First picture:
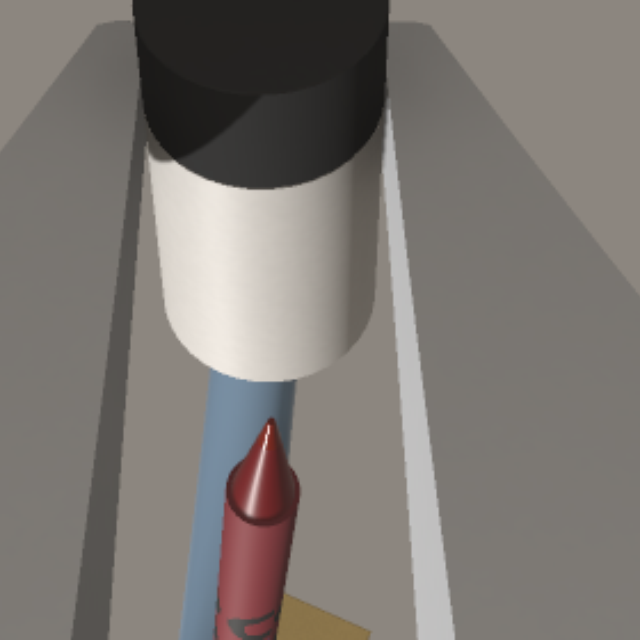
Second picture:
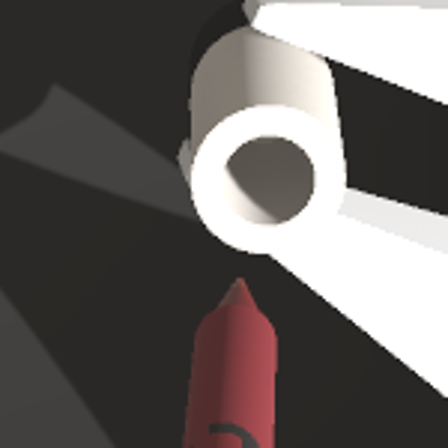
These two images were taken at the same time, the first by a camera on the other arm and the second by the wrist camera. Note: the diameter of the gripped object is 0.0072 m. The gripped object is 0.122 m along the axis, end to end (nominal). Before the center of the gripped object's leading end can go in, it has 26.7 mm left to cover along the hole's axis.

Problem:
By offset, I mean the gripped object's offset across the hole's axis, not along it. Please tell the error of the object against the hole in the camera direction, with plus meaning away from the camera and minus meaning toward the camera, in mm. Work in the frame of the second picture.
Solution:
-2 mm
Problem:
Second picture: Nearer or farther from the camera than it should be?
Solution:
nearer
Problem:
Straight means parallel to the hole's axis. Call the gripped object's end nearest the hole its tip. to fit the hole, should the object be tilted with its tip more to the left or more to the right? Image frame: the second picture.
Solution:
left
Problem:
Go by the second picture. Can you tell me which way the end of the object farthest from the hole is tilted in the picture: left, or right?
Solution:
Left
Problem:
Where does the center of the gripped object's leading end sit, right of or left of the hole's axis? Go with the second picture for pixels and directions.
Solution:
Left
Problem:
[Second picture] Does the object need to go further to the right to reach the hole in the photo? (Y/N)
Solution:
Y
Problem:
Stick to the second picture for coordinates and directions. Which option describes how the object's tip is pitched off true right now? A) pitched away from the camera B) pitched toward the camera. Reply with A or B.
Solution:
A
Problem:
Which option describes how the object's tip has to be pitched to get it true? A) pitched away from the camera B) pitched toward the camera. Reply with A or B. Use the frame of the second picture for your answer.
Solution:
B
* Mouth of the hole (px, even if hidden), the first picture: (269, 288)
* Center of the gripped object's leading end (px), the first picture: (271, 421)
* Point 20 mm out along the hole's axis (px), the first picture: (273, 423)
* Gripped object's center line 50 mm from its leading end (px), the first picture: (247, 616)
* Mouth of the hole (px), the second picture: (268, 181)
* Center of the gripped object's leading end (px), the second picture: (239, 281)
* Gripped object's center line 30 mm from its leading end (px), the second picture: (230, 413)
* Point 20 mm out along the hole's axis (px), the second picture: (275, 267)
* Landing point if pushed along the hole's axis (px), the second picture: (234, 164)
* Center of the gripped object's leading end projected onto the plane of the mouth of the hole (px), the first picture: (266, 244)
